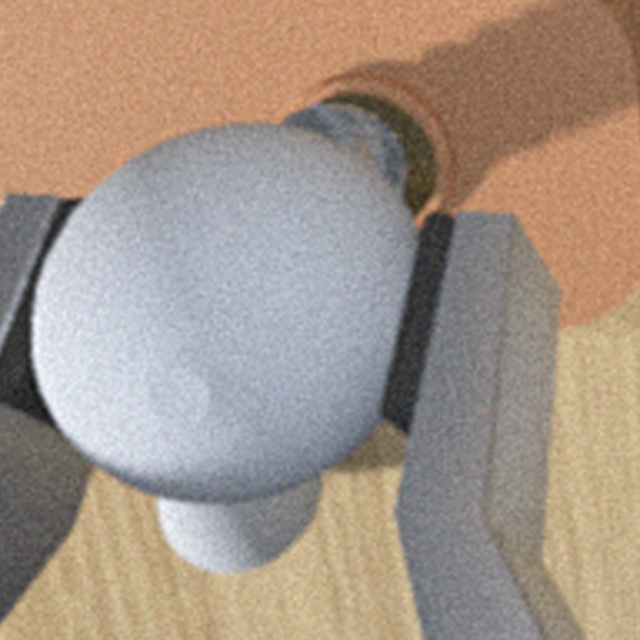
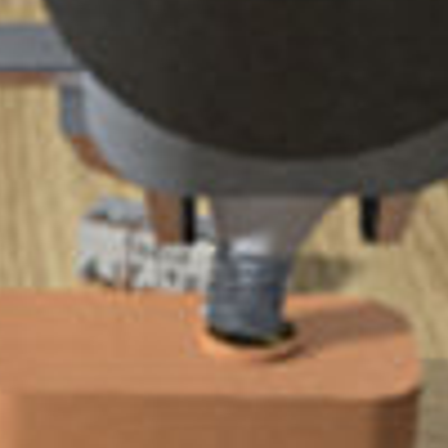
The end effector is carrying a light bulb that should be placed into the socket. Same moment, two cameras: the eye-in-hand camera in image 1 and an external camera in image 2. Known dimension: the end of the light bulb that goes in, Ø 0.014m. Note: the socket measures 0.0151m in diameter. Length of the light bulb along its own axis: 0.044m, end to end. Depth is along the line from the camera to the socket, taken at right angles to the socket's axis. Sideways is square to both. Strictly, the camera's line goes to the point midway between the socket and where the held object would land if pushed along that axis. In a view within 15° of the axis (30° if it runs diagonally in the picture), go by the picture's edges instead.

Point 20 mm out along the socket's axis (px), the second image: (259, 218)
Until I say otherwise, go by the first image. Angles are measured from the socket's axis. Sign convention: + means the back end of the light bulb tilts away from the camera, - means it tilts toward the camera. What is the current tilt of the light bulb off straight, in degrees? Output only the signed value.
-10.2
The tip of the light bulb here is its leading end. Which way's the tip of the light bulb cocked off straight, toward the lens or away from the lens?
Away
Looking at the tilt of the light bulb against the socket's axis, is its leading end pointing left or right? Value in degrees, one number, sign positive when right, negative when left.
-2.1
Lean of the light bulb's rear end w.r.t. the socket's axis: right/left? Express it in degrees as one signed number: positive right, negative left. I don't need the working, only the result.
2.1
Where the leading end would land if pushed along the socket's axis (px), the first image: (341, 163)
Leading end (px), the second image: (240, 322)
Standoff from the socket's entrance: 1 mm
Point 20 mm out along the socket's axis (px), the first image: (277, 270)
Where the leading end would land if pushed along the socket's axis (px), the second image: (240, 329)
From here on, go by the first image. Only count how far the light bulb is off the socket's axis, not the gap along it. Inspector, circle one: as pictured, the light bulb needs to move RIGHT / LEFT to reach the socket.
Right
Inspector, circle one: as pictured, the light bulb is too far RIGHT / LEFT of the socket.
Left
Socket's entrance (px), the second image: (252, 330)
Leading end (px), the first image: (336, 169)
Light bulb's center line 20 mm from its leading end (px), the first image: (280, 251)
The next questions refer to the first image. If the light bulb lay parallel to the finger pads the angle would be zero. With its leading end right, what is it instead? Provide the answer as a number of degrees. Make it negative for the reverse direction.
-11.6
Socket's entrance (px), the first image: (361, 165)
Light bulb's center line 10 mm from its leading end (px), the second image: (252, 265)
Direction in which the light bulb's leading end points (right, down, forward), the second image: [-0.21, 0.90, 0.37]
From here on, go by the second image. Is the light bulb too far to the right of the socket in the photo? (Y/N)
N
